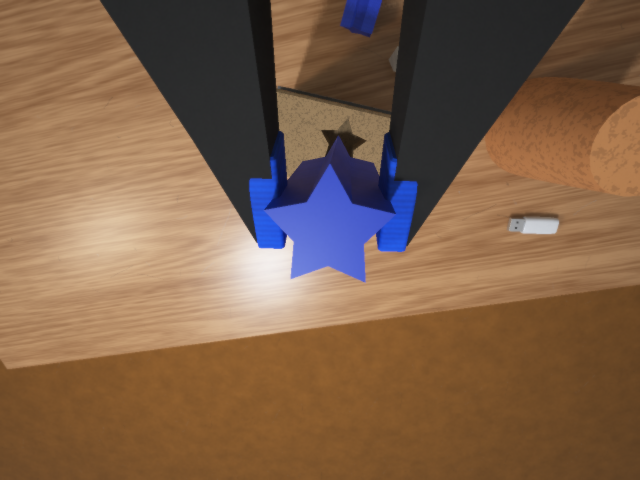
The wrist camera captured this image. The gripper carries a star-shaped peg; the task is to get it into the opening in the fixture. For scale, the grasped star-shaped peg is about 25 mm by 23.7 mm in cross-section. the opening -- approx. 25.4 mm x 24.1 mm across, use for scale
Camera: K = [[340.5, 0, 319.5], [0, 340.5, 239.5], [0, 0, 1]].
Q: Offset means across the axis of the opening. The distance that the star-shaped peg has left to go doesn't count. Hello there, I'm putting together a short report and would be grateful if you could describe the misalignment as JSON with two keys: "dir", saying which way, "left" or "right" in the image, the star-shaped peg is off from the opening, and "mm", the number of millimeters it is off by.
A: {"dir": "left", "mm": 2.4}
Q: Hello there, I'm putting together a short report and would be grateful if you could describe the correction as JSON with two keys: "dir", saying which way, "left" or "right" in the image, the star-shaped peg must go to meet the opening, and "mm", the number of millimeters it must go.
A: {"dir": "right", "mm": 2.4}
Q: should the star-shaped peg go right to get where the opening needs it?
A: yes
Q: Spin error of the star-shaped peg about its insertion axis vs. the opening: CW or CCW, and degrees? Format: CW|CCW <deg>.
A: CCW 12
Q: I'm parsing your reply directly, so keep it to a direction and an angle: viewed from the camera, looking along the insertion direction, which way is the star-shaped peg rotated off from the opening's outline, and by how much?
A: counterclockwise 12°
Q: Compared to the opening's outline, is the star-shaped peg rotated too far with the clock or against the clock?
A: against
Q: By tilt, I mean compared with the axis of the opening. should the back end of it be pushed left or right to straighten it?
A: right
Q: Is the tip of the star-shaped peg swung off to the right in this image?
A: Yes.
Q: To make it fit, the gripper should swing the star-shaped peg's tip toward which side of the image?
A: Left
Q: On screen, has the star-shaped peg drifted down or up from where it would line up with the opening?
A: Down
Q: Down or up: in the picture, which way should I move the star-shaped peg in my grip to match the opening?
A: up
